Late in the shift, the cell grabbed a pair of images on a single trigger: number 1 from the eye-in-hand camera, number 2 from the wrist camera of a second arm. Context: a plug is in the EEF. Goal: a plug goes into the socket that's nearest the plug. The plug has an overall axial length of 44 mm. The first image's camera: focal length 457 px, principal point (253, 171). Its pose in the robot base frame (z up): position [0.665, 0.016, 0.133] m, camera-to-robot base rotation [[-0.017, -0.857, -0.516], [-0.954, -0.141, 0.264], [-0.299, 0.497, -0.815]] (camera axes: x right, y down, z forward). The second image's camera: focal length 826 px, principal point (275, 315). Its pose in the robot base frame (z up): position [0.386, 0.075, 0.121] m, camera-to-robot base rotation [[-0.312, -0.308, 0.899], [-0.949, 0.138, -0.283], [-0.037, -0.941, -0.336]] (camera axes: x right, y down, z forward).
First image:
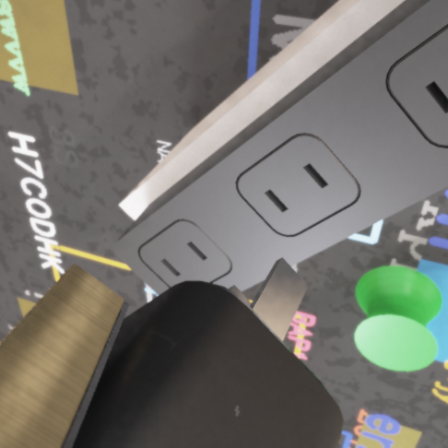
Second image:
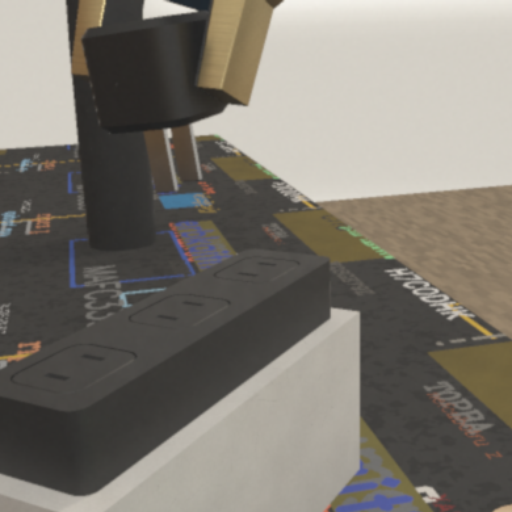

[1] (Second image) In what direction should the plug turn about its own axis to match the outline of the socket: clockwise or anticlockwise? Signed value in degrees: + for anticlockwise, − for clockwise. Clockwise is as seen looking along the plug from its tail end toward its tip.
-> -3
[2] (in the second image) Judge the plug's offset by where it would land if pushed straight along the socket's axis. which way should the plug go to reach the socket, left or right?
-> left
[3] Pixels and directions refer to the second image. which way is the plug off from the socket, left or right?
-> right
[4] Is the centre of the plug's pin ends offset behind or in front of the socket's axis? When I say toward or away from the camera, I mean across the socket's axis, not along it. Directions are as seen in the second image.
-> behind
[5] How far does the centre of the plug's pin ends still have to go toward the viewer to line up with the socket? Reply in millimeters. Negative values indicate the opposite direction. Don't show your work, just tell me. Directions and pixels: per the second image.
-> 3.3
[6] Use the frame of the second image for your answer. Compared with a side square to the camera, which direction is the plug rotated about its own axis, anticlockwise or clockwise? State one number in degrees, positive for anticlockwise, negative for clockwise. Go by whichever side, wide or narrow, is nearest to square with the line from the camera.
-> -34
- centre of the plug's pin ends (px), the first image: (267, 285)
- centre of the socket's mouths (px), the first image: (295, 188)
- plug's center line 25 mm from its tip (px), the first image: (193, 415)
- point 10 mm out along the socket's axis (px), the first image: (285, 213)
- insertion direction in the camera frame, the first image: [0.30, -0.50, 0.81]
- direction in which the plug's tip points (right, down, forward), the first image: [0.40, -0.46, 0.79]
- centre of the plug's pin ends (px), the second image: (179, 186)
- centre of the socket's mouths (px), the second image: (180, 310)
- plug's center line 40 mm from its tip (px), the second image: (150, 33)
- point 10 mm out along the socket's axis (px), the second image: (177, 276)
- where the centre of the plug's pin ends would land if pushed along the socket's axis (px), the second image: (188, 306)
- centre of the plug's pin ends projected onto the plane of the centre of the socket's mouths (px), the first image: (308, 180)
